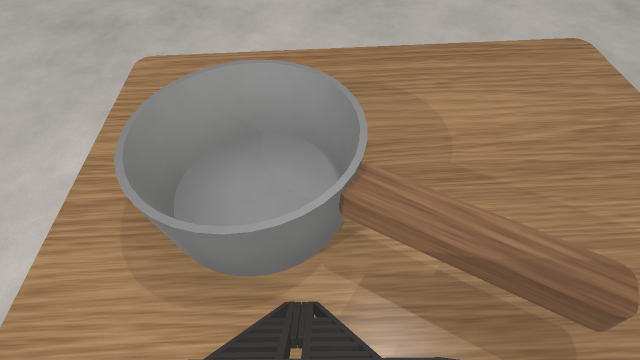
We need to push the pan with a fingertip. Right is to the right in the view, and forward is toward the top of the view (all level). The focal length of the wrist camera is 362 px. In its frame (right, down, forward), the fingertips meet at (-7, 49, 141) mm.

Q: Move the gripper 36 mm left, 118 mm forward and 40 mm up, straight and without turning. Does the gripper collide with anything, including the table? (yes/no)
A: yes

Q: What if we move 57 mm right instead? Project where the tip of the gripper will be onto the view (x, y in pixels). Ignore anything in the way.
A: (449, 305)

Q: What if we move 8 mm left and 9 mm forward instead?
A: (283, 285)
